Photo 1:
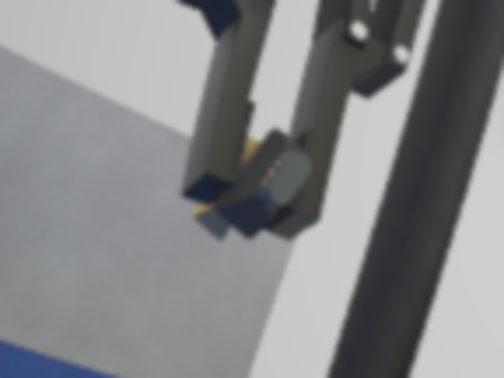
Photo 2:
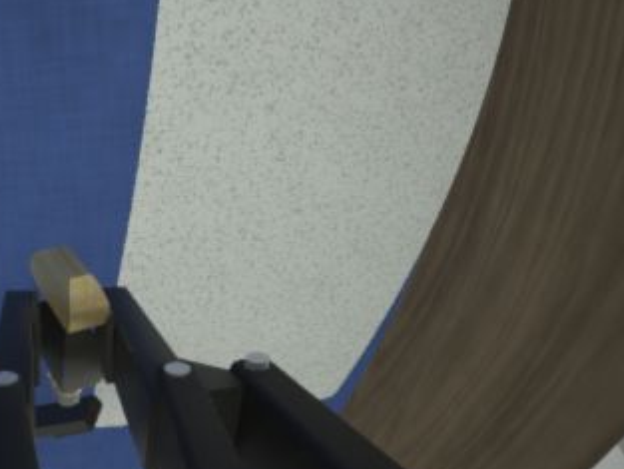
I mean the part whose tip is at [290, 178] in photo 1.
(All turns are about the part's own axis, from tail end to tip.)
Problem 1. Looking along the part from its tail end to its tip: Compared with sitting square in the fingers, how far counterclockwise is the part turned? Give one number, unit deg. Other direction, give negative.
18
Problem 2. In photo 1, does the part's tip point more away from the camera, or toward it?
toward
